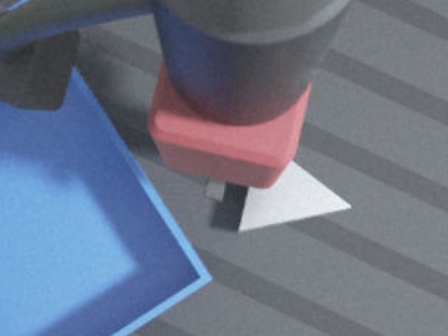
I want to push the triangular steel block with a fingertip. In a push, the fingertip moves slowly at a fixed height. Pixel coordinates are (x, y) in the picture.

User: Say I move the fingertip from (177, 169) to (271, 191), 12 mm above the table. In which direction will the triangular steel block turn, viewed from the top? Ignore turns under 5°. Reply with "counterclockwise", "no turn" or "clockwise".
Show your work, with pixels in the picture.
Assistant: In the picture, it goes mostly right.
The center of mass is at (281, 193).
The push's line passes through the center of mass.
Pushing right, through the center of mass, slides it with almost no turn.
Answer: no turn
